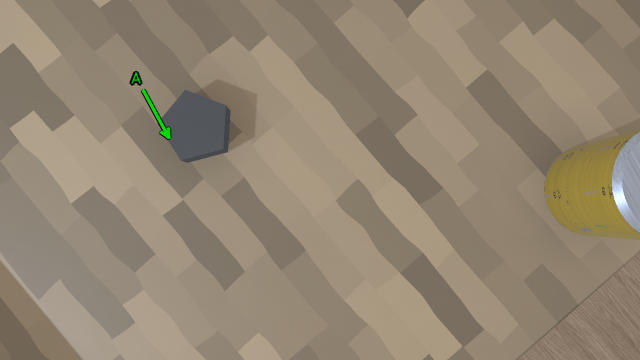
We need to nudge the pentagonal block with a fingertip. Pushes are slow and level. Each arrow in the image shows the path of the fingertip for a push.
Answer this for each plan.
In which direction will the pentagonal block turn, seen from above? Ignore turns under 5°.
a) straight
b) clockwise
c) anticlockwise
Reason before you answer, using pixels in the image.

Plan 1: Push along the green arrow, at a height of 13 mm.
Center of mass: (197, 127)
Path: (143, 90) to (168, 137)
Looking along the push, its line passes 21 mm right of the center of mass.
Pushing on the right turns it counterclockwise.
Answer: c
